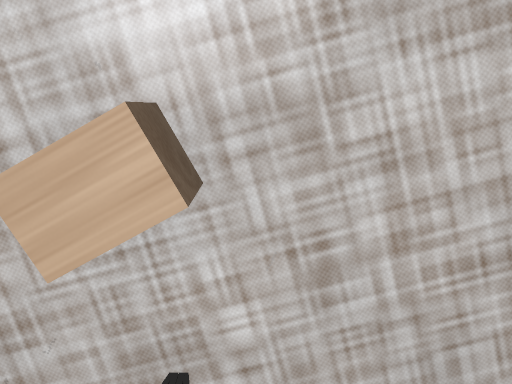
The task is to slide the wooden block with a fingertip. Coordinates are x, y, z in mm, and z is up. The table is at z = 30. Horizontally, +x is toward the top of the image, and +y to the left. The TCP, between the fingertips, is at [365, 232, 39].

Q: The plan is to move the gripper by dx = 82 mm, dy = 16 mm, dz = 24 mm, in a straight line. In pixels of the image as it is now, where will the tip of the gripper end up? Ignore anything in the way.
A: [92, 168]

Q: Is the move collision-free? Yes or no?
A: No
